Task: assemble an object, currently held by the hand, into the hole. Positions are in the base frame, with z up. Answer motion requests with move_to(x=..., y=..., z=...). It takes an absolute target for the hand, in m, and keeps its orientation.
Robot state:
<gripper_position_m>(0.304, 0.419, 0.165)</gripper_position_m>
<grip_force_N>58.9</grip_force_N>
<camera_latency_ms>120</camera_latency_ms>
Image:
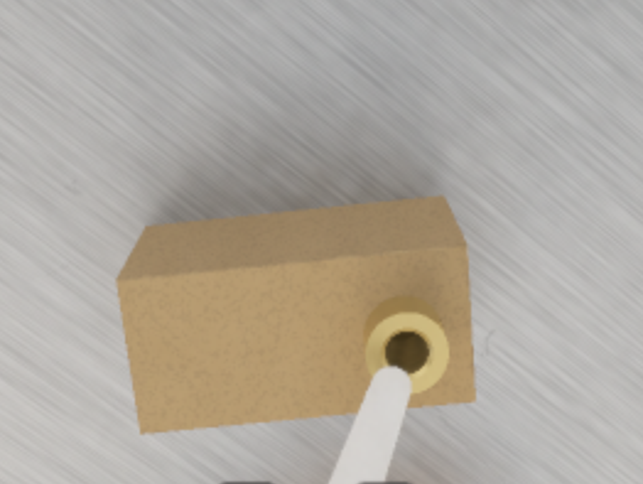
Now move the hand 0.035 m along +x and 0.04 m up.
move_to(x=0.339, y=0.419, z=0.205)
